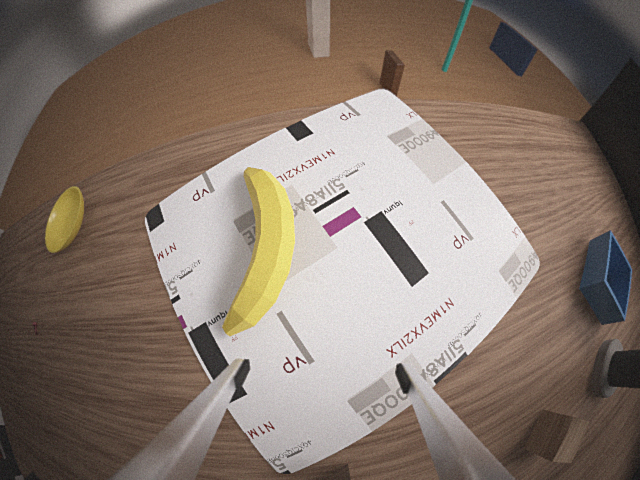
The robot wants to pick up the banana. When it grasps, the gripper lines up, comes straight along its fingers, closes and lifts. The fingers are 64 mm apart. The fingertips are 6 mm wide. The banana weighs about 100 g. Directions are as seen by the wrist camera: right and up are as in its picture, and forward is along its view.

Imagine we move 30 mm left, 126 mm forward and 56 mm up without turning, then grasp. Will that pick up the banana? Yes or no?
Yes
